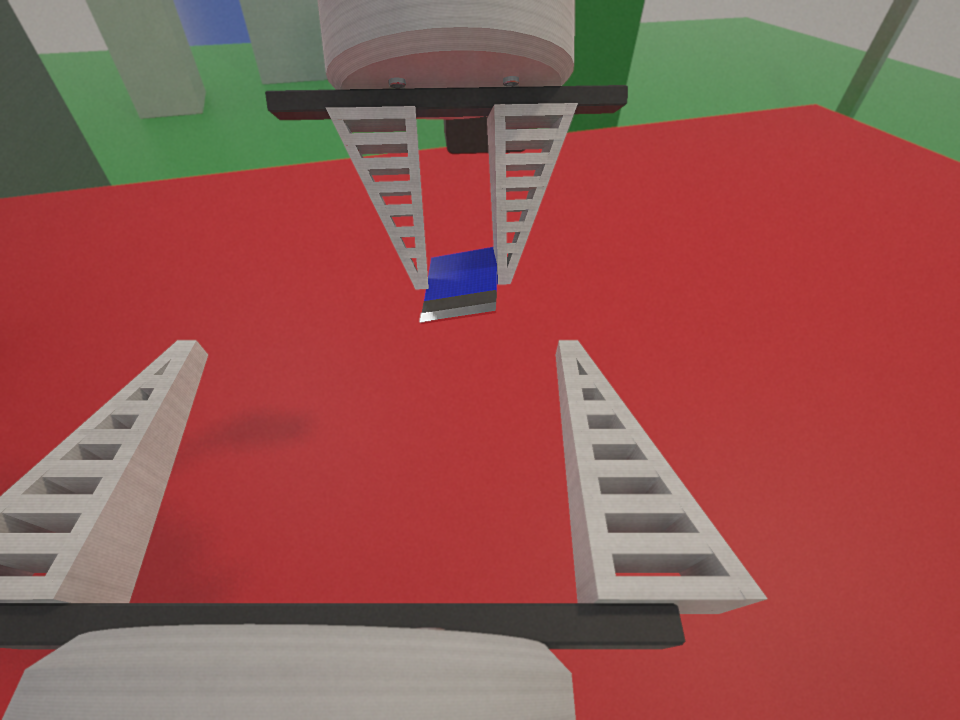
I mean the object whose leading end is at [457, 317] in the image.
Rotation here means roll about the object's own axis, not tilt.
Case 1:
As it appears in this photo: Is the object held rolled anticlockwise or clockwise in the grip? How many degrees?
anticlockwise, 15.2°
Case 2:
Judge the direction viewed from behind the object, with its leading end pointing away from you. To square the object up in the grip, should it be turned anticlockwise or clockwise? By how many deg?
anticlockwise, 15.2°
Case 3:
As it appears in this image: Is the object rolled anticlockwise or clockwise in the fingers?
anticlockwise
